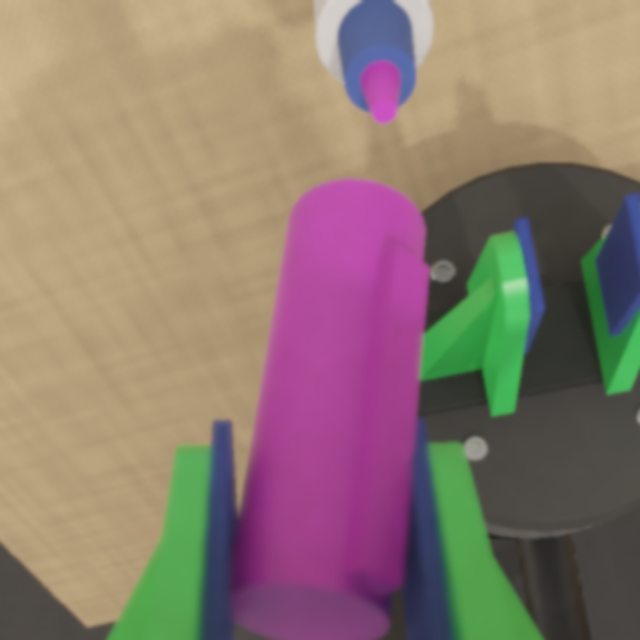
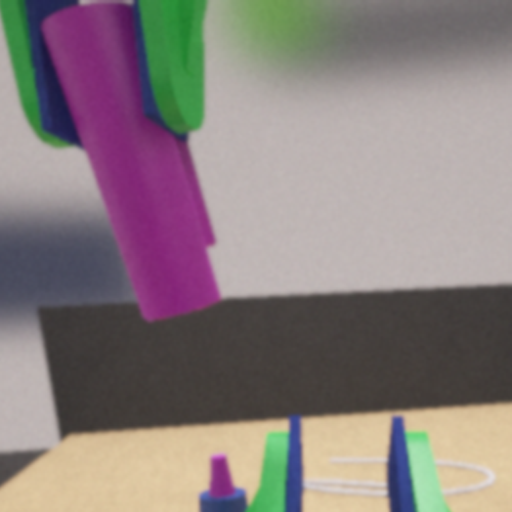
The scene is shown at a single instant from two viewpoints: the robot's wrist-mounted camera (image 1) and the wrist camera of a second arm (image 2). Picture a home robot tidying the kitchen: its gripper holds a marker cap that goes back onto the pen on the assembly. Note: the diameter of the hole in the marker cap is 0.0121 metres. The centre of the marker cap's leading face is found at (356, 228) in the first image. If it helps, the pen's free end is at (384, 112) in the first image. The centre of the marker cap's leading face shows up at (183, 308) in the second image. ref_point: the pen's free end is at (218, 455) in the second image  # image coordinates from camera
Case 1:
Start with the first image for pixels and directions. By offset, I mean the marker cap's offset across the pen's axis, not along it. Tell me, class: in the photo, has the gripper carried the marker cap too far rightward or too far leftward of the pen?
It has carried it too far leftward.

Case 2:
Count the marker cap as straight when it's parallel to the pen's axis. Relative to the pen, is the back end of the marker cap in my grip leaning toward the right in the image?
No

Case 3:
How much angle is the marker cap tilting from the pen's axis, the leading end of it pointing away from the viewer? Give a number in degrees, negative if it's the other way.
-10

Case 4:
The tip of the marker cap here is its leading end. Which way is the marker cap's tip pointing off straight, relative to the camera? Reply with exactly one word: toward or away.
toward

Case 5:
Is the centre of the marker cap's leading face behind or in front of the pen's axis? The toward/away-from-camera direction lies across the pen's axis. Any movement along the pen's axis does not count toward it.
in front

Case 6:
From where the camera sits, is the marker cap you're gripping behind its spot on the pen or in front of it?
In front
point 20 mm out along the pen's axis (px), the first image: (396, 203)
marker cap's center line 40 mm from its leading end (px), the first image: (315, 548)
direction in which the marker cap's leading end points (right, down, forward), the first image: [0.13, -0.90, 0.42]
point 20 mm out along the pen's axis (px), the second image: (208, 355)
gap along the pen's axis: 28.8 mm
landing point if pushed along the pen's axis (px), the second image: (199, 452)
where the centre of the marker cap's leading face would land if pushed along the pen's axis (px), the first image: (344, 91)
